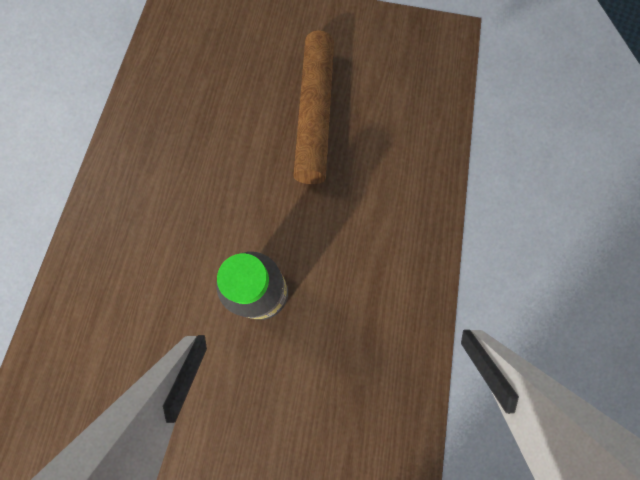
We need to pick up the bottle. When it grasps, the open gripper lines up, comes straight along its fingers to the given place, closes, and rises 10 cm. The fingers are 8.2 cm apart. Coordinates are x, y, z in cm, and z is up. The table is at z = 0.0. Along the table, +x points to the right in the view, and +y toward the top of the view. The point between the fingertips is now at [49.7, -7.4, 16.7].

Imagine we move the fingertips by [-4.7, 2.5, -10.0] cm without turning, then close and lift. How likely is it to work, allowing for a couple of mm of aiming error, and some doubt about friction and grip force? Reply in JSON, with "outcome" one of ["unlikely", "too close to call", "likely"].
{"outcome": "too close to call"}
